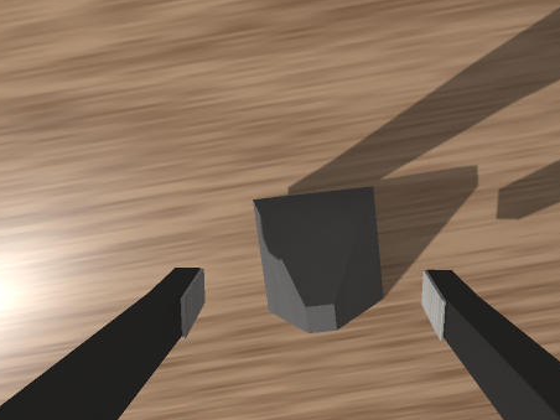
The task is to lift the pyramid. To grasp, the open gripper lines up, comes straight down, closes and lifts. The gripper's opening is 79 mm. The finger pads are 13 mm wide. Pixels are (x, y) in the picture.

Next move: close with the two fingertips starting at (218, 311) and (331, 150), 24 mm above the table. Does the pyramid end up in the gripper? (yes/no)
no
